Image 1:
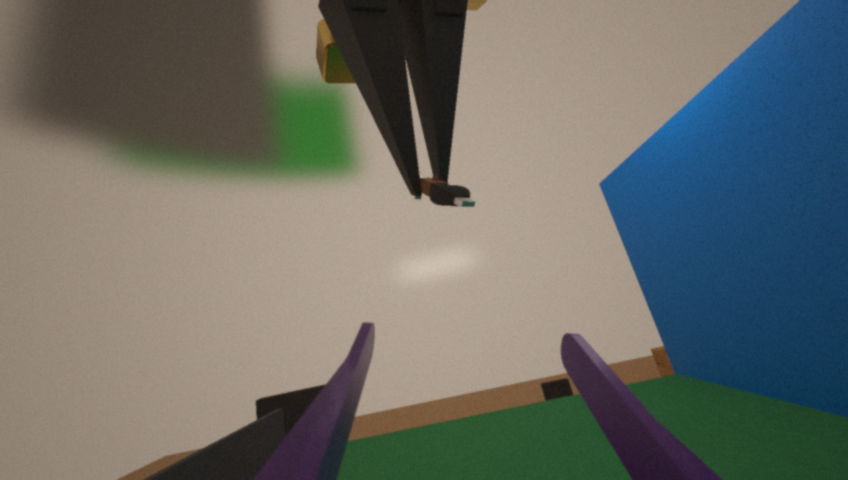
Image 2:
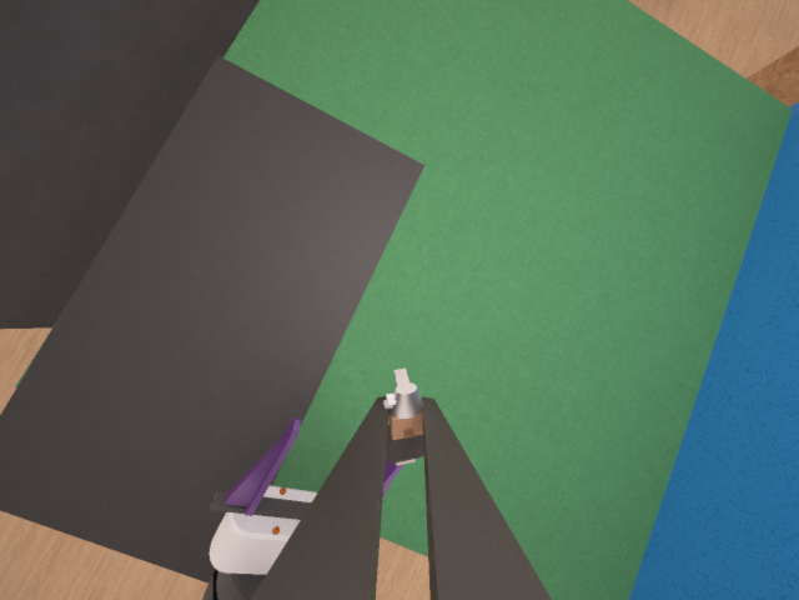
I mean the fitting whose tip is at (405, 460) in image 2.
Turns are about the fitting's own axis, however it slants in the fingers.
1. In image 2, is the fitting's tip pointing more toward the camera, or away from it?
Away
